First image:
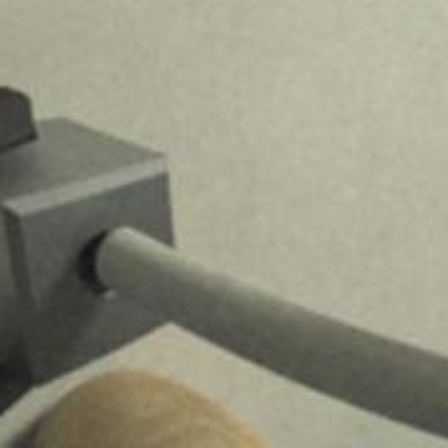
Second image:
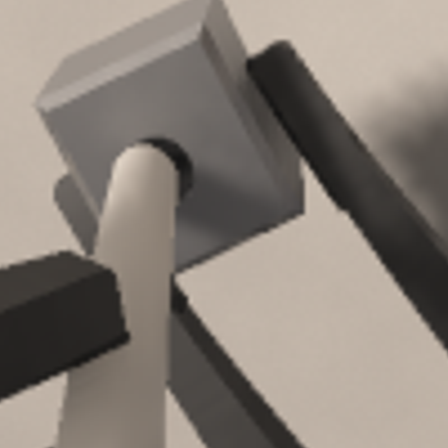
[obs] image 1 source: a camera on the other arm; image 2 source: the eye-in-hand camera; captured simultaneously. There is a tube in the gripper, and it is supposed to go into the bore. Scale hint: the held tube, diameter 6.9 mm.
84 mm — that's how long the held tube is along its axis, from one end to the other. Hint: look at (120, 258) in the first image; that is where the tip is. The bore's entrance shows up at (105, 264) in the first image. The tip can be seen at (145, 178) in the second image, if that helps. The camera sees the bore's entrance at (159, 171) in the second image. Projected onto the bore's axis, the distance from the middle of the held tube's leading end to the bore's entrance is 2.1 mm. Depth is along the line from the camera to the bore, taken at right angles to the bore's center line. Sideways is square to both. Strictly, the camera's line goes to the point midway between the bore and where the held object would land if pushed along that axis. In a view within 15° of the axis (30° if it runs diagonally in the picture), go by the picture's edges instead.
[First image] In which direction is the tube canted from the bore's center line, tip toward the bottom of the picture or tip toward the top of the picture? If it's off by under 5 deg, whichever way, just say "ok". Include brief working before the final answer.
Tip at (120, 258)
30 mm back along its center line: (372, 372)
If it were straight, that would be at (370, 357)
The difference has a component of 14.5 px toward the bottom of the picture
At about 11.2 px/mm, that's 14.5 / 11.2 = 1.3 mm
Its tail end leans asin(1.3 / 30) = 2° that way, so its tip points toward the top of the picture
So: ok
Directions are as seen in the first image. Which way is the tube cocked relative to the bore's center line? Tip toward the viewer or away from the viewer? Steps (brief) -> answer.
If it were straight, the tube would be seen about 46° from end-on
It's seen about 48° from end-on
Its tail end leans 48 - 46 = 2° away from the viewer, so its tip points toward the viewer
So: toward
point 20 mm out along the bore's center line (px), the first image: (251, 330)
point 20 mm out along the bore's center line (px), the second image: (141, 238)
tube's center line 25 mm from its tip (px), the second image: (133, 258)
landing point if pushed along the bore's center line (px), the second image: (147, 172)
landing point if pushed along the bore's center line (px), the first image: (107, 252)
